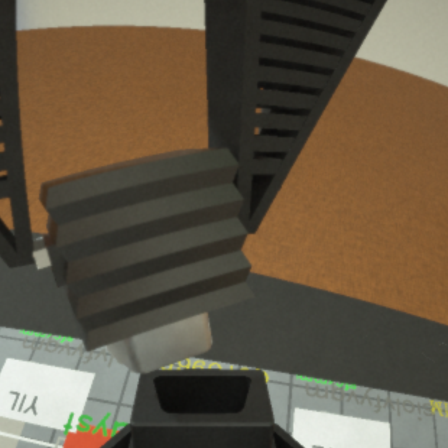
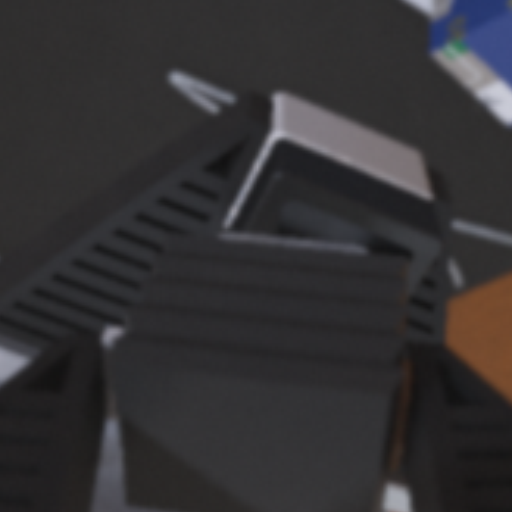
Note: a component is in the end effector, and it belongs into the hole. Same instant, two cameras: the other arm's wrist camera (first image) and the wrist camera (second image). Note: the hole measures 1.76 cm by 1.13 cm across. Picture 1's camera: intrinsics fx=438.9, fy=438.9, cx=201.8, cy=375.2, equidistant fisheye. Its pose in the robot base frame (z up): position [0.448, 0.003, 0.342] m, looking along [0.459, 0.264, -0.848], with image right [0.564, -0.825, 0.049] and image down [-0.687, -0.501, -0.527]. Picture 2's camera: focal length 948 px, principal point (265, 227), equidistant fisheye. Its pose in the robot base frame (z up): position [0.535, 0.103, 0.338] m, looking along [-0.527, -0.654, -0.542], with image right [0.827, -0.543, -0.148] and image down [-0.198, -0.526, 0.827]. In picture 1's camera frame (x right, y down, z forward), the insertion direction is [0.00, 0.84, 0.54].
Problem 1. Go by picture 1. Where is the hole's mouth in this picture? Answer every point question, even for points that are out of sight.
(202, 393)
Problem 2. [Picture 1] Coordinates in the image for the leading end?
(165, 349)
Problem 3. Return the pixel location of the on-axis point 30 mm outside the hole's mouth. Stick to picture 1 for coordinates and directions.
(202, 217)
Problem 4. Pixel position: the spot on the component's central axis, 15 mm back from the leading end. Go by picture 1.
(145, 261)
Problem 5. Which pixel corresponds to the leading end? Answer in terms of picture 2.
(291, 280)
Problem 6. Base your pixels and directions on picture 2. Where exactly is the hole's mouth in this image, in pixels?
(333, 260)
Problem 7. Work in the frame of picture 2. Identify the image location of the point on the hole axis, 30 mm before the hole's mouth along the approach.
(347, 434)
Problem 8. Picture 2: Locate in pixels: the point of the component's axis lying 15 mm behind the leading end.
(272, 357)
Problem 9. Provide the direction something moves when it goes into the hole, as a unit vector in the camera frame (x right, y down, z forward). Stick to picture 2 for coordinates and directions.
[0.01, -0.53, 0.85]
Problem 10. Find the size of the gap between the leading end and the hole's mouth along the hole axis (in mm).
8.4
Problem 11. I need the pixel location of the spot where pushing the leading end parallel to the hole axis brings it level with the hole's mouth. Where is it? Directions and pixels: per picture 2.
(290, 239)
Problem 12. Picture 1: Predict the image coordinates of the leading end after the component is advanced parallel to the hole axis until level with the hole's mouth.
(167, 391)
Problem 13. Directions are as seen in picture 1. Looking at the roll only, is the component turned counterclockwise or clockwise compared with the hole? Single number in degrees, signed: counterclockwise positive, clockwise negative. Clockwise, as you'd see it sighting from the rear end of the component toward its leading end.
+23.3
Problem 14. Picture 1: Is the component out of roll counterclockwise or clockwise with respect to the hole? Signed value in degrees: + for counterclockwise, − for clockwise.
+23.3
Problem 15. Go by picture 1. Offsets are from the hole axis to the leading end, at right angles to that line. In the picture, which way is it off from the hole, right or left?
left
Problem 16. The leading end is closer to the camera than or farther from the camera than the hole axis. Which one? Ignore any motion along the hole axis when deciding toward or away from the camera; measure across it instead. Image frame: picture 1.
farther
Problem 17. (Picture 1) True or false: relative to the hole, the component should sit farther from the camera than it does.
False
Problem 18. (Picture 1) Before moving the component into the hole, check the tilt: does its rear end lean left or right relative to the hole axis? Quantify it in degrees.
8.8° left
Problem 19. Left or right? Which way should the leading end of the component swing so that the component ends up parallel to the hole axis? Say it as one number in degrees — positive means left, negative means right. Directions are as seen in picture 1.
+8.8
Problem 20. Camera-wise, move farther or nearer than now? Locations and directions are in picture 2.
Farther
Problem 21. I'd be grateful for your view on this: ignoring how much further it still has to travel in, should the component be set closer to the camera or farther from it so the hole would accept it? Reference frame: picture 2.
farther
